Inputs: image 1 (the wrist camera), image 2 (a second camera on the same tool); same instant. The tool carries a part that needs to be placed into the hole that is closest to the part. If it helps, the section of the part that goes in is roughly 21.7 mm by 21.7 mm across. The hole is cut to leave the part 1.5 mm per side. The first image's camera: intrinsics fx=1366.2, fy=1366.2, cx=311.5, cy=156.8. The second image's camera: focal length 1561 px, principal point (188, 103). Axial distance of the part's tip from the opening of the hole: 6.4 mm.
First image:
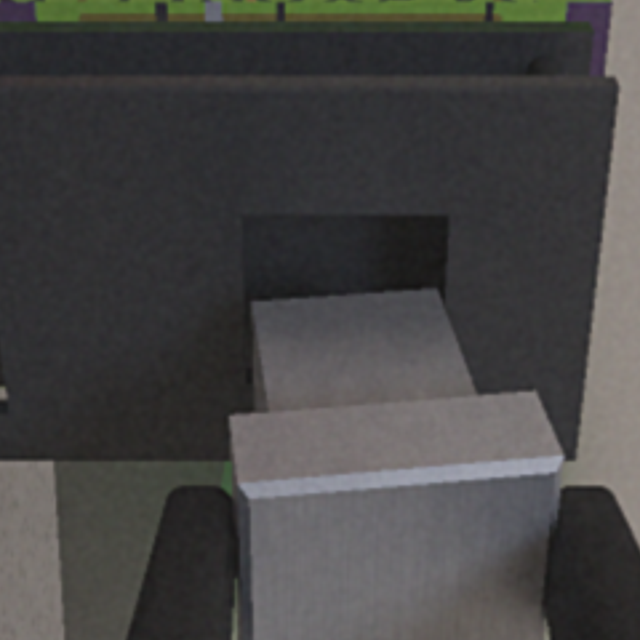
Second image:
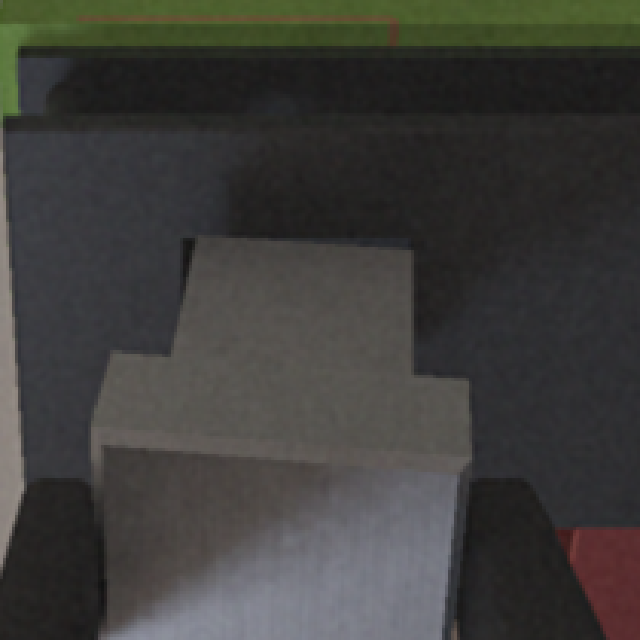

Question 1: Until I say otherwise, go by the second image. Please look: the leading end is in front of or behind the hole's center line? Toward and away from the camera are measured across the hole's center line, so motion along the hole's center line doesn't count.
In front
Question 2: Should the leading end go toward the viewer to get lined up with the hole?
No
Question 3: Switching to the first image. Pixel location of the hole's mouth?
(344, 302)
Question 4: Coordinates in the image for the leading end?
(343, 369)
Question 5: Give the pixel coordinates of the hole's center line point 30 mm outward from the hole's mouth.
(350, 466)
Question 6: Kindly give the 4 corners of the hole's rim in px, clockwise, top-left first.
(240, 214), (449, 214), (440, 383), (245, 383)
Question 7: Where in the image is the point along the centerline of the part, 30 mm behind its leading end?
(387, 548)
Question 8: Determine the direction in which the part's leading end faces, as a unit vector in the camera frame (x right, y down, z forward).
[-0.13, -0.46, 0.88]
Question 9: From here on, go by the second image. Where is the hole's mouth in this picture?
(294, 332)
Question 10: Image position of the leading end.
(301, 327)
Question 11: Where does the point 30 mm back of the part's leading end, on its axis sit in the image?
(279, 532)
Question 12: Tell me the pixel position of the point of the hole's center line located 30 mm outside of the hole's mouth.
(314, 526)
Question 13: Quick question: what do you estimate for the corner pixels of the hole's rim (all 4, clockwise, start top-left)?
(181, 236), (415, 236), (400, 421), (182, 421)
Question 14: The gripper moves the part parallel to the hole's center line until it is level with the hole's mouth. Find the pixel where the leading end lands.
(297, 292)
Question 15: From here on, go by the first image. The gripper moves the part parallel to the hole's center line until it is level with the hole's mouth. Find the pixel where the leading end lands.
(342, 337)
